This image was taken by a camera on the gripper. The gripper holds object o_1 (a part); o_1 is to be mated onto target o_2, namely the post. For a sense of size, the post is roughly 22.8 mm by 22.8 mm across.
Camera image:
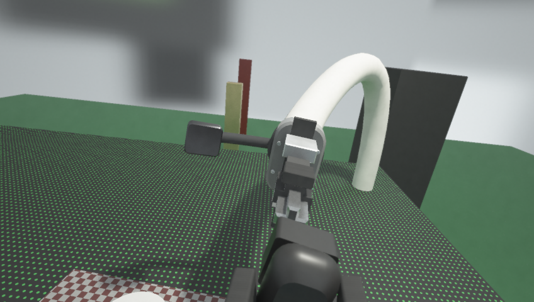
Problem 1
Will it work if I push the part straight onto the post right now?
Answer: Not yet. Tilt the part's back end 2 degrees to the near side, pivoting on its leading end. Roll it 7 degrees counterclockwise, as seen from its back end. Move the part 4.8 mm left and 0.8 mm to the far side. Then push it straight on.

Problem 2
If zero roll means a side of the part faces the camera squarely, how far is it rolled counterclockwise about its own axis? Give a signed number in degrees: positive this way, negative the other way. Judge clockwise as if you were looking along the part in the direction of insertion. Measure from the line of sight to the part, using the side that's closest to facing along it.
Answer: -19
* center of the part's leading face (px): [297, 246]
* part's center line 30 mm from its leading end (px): [296, 291]
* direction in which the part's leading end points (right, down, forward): [0.12, -0.34, 0.93]
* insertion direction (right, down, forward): [0.12, -0.30, 0.94]
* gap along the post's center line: 25.0 mm
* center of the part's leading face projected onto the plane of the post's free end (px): [297, 222]
